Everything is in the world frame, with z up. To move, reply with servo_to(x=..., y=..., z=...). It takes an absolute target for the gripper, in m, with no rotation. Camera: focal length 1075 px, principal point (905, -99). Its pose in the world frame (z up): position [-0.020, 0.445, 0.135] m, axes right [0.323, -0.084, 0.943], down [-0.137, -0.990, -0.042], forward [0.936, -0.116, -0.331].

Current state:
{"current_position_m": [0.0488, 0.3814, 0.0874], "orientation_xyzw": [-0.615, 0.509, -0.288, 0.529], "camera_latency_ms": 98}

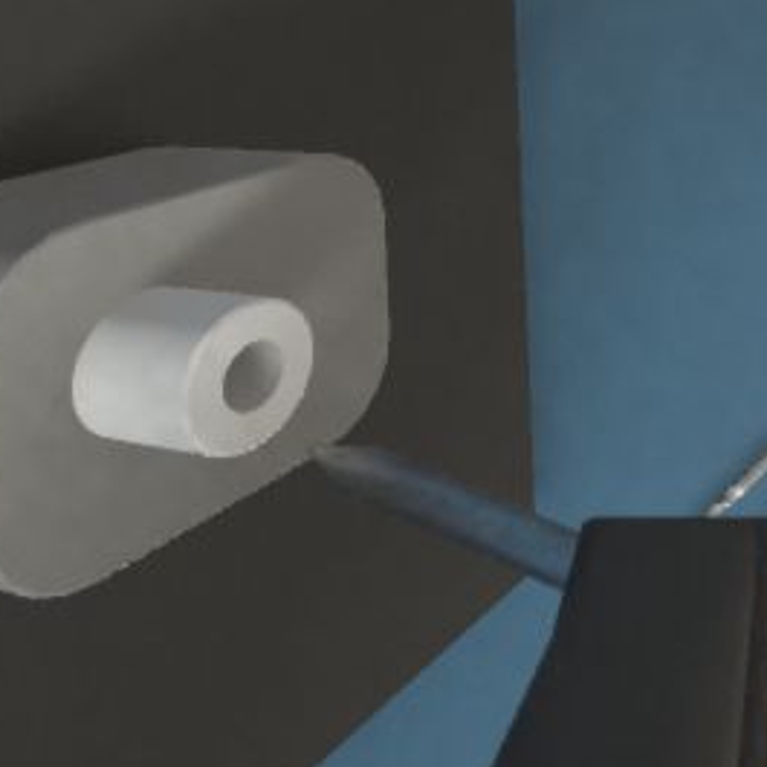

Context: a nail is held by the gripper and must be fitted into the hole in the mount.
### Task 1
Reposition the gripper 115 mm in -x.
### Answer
servo_to(x=-0.0662, y=0.3814, z=0.0874)

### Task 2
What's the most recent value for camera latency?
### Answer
98 ms

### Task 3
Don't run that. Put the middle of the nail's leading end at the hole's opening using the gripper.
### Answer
servo_to(x=0.0465, y=0.3895, z=0.0849)
